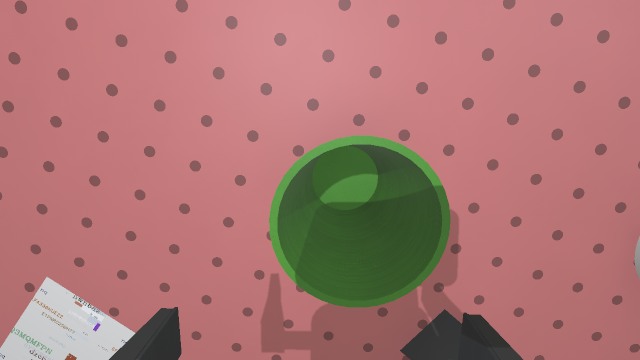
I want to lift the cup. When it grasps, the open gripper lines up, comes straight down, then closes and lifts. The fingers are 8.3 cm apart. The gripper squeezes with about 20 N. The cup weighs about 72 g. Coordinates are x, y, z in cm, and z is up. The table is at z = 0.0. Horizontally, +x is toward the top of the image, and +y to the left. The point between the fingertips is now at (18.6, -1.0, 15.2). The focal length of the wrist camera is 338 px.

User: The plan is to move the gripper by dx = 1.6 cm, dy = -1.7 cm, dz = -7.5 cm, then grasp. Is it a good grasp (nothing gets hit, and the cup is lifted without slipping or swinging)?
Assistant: Yes
